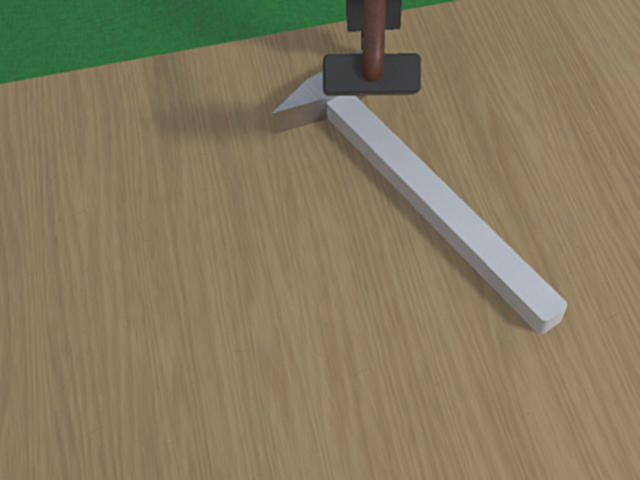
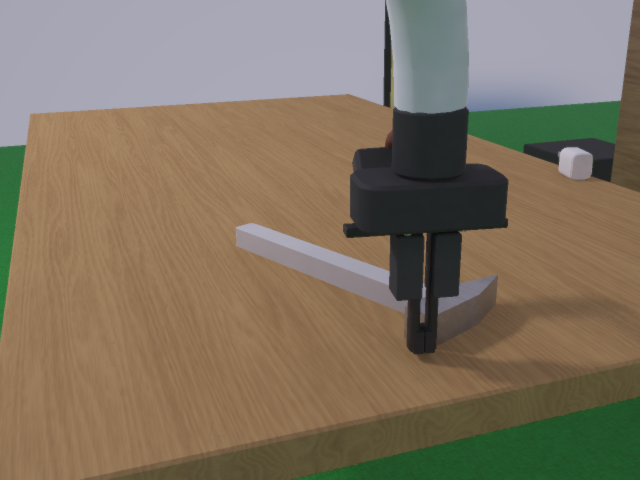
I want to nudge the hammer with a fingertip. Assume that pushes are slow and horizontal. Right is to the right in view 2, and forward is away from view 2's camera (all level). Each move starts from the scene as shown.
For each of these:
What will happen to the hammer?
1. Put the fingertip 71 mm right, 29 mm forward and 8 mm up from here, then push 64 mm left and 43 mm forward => It slides, and turns counterclockwise by about 25° (seen from above).
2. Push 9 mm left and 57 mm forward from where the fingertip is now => It slides, and turns clockwise by about 25° (seen from above).
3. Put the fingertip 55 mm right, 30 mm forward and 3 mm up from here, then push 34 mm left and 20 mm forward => It slides along with almost no turn.
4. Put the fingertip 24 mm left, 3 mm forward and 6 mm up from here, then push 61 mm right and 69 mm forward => It slides, and turns counterclockwise by about 20° (seen from above).
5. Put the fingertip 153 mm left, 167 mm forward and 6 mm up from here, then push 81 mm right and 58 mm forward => It slides, and turns clockwise by about 20° (seen from above).
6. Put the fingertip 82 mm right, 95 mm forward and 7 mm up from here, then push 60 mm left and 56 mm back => It slides, and turns clockwise by about 25° (seen from above).
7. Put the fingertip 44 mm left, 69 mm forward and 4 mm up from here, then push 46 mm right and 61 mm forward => It slides, and turns clockwise by about 35° (seen from above).
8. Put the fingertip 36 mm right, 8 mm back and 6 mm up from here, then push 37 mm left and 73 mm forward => It slides, and turns clockwise by about 35° (seen from above).
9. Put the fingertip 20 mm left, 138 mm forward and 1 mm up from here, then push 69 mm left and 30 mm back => It slides, and turns counterclockwise by about 30° (seen from above).
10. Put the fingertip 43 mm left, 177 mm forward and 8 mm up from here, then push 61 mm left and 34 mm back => It slides, and turns counterclockwise by about 20° (seen from above).
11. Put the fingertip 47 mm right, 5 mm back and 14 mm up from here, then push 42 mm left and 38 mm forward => It slides, and turns clockwise by about 25° (seen from above).
